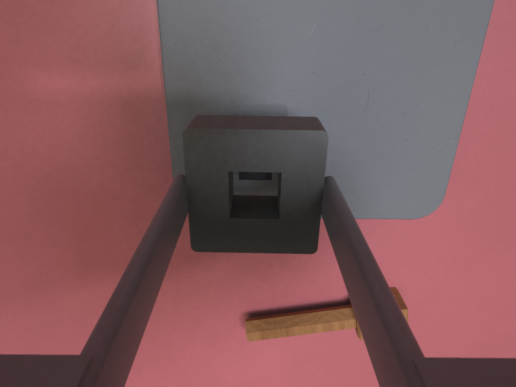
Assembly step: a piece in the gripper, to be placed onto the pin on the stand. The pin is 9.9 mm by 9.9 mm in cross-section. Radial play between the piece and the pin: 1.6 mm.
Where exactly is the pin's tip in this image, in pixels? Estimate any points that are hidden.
[255, 165]

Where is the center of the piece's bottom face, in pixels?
[255, 174]

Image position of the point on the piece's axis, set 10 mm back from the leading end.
[255, 189]

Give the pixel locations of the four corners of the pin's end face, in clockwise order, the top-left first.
[240, 151], [270, 151], [269, 179], [241, 178]

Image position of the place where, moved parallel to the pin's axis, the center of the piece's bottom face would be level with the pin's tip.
[255, 171]

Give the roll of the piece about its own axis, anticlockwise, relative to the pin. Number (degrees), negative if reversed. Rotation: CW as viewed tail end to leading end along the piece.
0

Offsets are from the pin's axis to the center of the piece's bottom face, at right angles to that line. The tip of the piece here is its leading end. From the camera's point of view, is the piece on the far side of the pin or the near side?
The far side

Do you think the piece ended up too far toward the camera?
No
